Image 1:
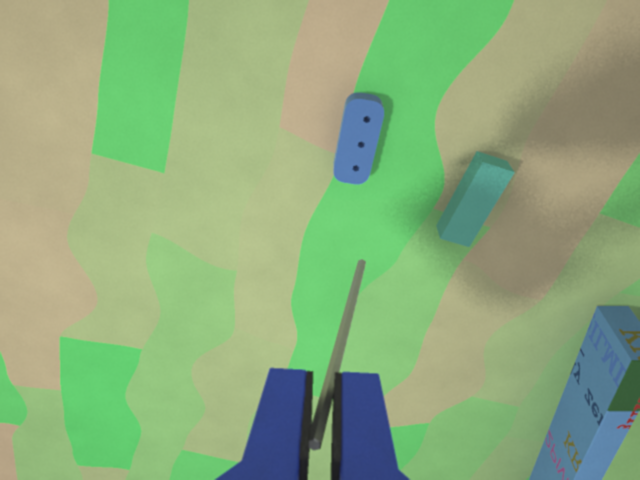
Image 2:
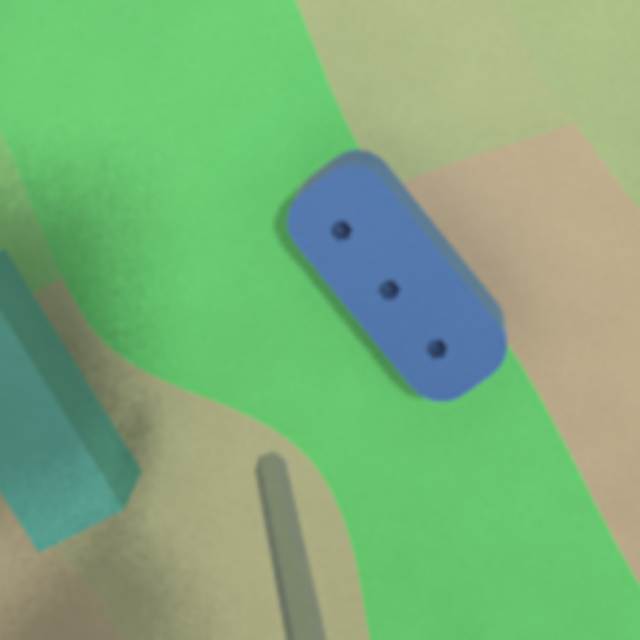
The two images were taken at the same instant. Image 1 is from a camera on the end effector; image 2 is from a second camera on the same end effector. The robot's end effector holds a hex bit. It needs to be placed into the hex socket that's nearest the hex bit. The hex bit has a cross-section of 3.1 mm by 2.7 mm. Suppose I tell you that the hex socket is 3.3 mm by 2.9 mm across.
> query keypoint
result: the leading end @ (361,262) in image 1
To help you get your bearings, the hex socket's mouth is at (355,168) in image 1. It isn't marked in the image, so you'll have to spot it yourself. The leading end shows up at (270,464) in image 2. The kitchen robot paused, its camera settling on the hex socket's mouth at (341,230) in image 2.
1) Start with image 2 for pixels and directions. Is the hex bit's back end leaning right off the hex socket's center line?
Yes

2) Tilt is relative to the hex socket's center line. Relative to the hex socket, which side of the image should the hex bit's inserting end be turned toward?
Right

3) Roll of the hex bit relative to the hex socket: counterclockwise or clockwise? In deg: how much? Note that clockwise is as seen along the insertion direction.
Hard to tell from this view: somewhere between 20° clockwise and 12° counterclockwise. A closer look or another angle would help.

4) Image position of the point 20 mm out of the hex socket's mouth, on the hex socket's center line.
(326,279)

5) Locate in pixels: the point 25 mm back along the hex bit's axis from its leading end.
(303,624)

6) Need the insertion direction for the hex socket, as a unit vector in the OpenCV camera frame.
[0.06, -0.15, 0.99]

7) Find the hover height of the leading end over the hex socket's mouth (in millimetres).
70 mm

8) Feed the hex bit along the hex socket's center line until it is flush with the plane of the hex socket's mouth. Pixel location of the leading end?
(340,230)

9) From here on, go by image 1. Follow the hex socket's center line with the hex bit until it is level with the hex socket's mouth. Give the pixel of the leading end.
(355,168)

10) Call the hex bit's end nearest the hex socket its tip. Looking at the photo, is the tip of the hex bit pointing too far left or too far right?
It's pointing too far right.

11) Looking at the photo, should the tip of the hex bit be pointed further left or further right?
It should be pointed further left.

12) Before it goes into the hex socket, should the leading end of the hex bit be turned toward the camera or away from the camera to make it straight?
toward
